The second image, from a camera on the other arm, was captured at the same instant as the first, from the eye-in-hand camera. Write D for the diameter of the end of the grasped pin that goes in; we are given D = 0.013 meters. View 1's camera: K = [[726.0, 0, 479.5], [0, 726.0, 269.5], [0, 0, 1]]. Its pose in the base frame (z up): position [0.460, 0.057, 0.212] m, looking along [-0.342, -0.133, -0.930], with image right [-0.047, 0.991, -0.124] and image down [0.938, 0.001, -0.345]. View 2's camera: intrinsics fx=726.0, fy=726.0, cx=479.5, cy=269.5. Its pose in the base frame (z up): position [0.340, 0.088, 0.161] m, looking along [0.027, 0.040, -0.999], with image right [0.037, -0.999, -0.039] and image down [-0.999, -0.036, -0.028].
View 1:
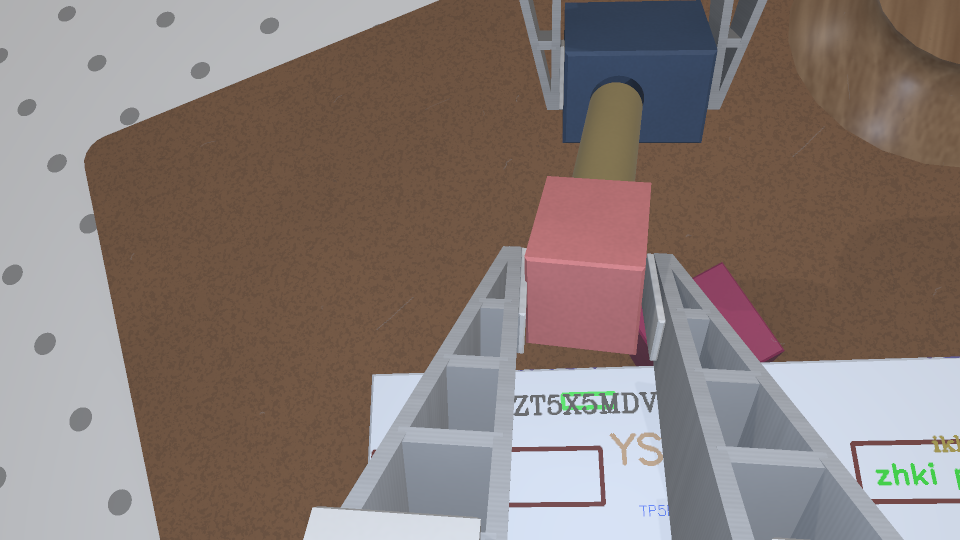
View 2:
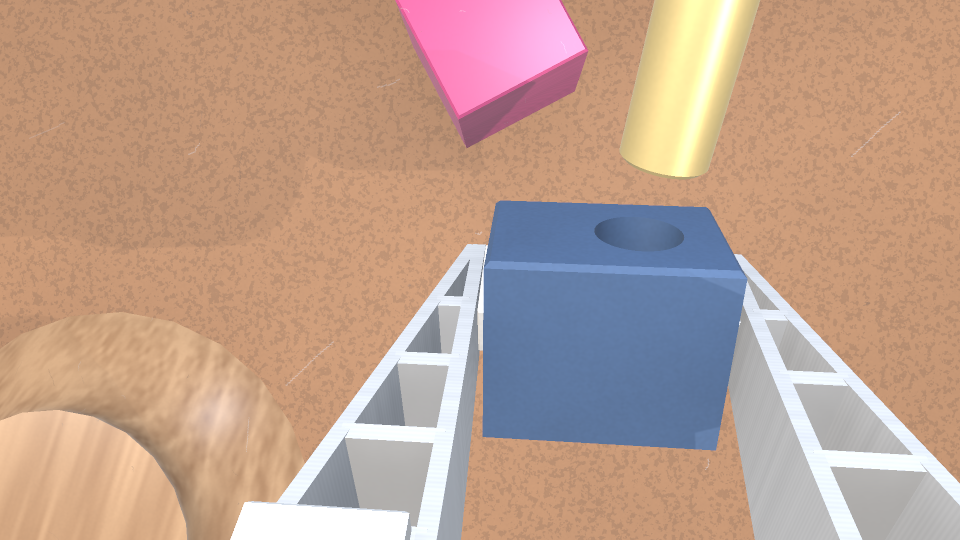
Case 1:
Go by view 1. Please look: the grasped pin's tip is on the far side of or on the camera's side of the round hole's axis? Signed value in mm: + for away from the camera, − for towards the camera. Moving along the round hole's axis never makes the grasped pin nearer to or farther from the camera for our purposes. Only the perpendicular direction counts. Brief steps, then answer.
View 1: tip at [615, 106], round hole at [616, 100]
View 2: tip at [662, 162], round hole at [638, 233]
Let g be the gap along the axis, d the offset away from view 1's camera, and s the offset to the right in view 1
s ≈ -0.4 mm
In view 1 it looks 1.3 mm out along the axis: 0.49 g + 0.87 d = 1.3
In view 2 it looks 10.6 mm out along the axis: 0.92 g + 0.36 d - 0.12 s = 10.6
Solving: g = 14.0 mm, d = -6.4 mm
=> -6.4
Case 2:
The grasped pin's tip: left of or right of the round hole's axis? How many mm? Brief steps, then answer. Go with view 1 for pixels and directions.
Tip at [615, 106], round hole at [616, 100]
Gap along the axis ≈ 13.8 mm
Pushed straight in, it lands at [613, 79]
Its miss has a component of 1.6 px left
Scale that way ≈ 3.87 px/mm
Offset = 1.6 / 3.87 = 0.4 mm
=> left, 0.4 mm
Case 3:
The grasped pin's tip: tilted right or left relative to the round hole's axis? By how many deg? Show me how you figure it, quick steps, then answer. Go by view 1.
Tip at [615, 106]
50 mm back along its center line: [597, 217]
If it were straight, that would be at [628, 234]
The difference has a component of 29.4 px left
At about 5.18 px/mm, that's 29.4 / 5.18 = 5.7 mm
Its tail end leans asin(5.7 / 50) = 7° that way, so its tip points right
=> right, 7°
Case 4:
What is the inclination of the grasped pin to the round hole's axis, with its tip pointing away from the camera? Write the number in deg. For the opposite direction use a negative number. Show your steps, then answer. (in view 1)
Tip at [615, 106]
50 mm back along its center line: [597, 217]
If it were straight, that would be at [628, 234]
The difference has a component of 18.3 px towards the camera
At about 3.97 px/mm, that's 18.3 / 3.97 = 4.6 mm
Its tail end leans asin(4.6 / 50) = 5° that way, so its tip points away from the camera
=> 5
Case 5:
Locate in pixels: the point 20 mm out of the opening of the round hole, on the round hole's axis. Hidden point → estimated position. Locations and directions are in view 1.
[621, 140]
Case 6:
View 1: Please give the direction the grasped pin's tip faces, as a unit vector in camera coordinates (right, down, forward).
[0.22, -0.61, 0.76]
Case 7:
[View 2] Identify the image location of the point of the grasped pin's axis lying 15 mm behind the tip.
[690, 60]
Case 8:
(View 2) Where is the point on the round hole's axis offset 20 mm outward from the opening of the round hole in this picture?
[651, 110]
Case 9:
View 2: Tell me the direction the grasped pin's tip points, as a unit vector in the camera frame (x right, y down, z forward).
[-0.12, 0.85, 0.51]
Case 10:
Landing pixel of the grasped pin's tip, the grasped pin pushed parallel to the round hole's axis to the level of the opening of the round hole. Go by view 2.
[652, 249]
